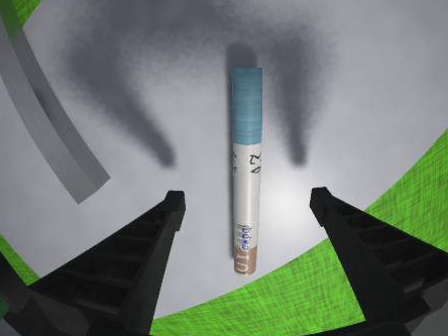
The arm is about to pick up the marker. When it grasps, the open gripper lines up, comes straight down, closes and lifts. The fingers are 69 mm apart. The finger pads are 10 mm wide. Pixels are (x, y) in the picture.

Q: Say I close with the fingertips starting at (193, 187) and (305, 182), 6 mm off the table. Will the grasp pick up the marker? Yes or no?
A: Yes
